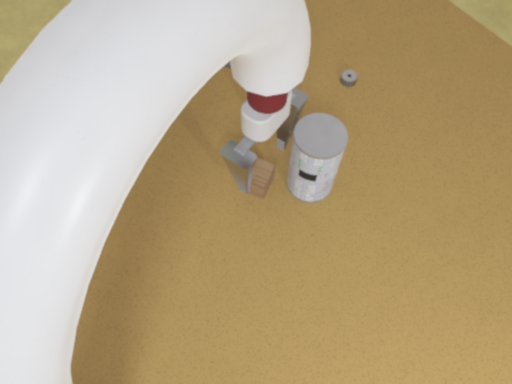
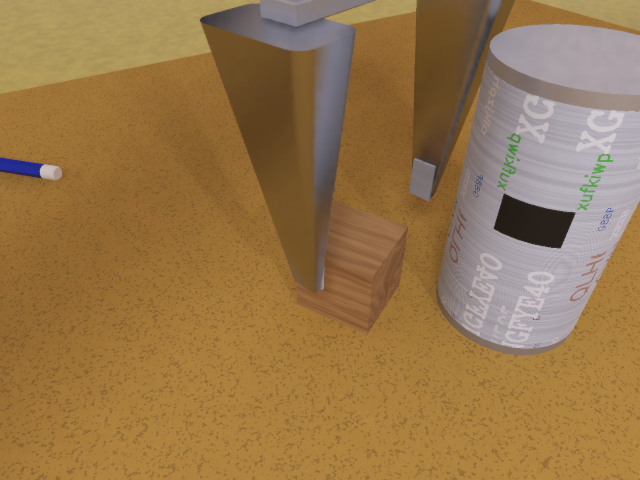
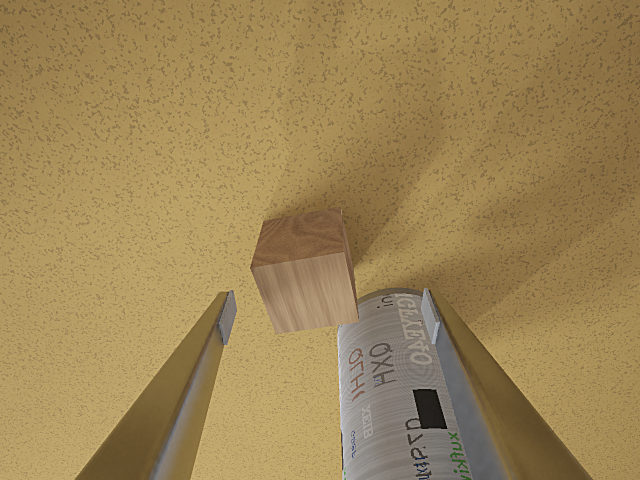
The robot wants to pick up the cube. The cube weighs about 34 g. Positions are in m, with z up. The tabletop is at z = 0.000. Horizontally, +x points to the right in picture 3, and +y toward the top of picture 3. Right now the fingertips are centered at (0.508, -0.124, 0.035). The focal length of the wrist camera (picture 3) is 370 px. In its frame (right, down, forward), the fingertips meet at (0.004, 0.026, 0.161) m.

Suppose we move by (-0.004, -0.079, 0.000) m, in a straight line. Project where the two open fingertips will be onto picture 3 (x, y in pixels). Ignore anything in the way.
(245, 407) and (393, 407)

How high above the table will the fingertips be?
0.035 m

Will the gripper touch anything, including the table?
Yes.
